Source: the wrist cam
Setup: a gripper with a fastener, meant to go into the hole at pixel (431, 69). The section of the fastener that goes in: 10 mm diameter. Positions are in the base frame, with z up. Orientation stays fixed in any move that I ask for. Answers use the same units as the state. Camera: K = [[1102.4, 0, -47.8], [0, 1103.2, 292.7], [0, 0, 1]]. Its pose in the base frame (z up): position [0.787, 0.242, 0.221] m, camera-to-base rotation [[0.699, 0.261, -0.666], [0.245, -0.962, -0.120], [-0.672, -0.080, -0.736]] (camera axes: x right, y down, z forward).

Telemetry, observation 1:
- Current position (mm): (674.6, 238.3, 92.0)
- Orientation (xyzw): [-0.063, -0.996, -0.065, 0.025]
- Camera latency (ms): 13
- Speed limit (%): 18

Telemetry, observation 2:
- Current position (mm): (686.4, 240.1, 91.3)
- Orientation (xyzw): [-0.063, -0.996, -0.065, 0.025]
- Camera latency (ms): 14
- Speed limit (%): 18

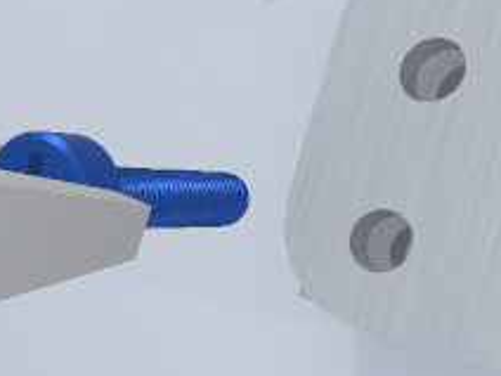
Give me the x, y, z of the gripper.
(686.4, 240.1, 91.3)

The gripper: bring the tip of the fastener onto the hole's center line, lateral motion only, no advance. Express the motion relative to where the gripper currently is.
(26.3, 29.0, 0.0)

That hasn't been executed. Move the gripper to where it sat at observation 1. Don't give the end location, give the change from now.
(-11.8, -1.8, 0.7)
